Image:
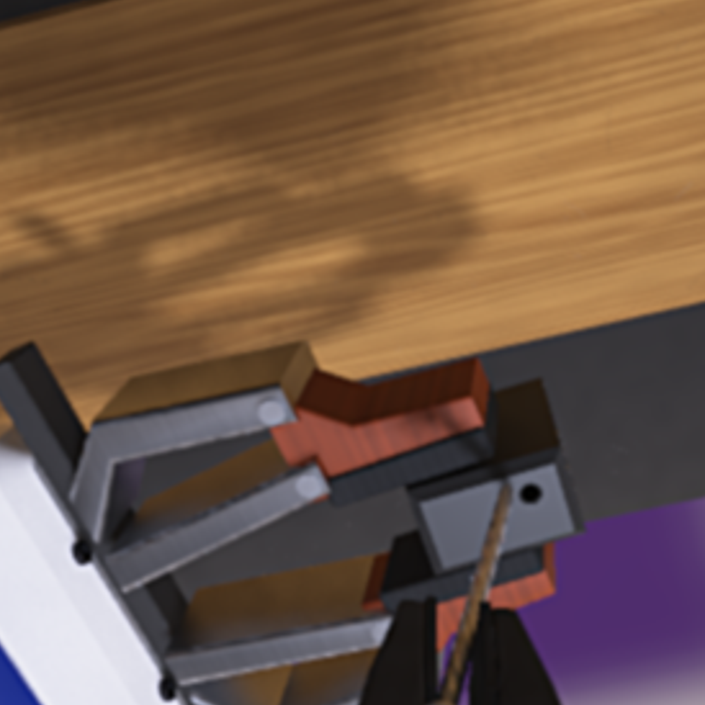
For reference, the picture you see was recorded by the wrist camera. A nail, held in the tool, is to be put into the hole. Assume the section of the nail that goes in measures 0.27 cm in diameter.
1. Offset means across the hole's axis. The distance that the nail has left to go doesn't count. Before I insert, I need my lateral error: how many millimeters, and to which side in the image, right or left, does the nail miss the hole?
3 mm, left

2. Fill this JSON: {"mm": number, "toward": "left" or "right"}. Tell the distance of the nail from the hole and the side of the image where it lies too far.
{"mm": 3, "toward": "left"}

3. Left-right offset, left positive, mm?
3 mm

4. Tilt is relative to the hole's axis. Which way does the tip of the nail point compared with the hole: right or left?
Right

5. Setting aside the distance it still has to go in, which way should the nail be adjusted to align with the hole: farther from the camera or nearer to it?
Farther

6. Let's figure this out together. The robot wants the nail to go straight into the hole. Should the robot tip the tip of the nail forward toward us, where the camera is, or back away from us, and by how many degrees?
Forward toward us, 5 degrees.

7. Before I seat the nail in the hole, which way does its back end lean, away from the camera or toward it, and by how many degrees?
Toward the camera, by 5 degrees.

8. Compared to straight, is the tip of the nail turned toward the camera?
No
